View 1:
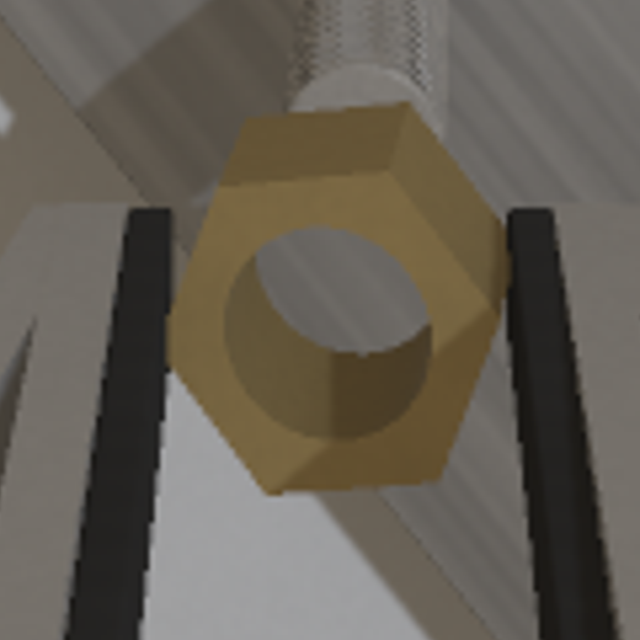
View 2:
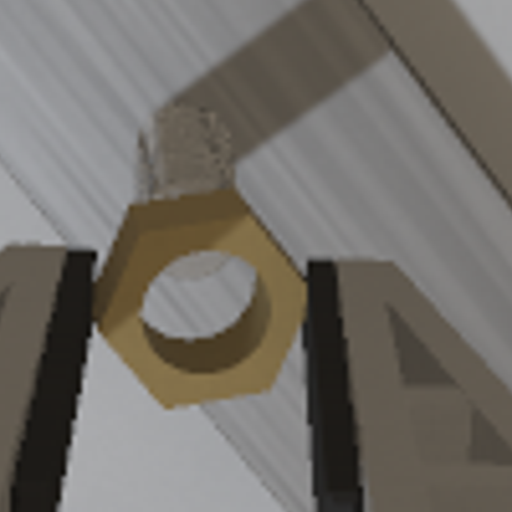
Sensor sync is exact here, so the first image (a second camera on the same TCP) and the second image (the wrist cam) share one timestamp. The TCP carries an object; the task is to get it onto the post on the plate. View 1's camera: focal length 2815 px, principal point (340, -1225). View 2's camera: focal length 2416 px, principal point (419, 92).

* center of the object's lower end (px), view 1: (352, 252)
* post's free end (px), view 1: (361, 145)
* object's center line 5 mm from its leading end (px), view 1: (334, 311)
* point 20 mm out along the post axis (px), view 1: (342, 374)
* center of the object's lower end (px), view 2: (193, 280)
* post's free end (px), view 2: (189, 231)
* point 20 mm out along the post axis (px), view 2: (196, 325)
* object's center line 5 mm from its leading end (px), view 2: (203, 304)
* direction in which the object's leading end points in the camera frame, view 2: [-0.22, -0.26, 0.94]
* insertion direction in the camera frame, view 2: [-0.12, -0.26, 0.96]
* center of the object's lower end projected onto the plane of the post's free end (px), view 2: (189, 233)
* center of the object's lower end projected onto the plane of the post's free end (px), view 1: (361, 142)

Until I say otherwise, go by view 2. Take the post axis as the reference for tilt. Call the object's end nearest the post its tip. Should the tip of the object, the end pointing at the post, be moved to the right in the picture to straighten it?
Yes

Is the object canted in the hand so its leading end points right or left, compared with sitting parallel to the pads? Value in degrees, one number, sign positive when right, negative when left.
-9
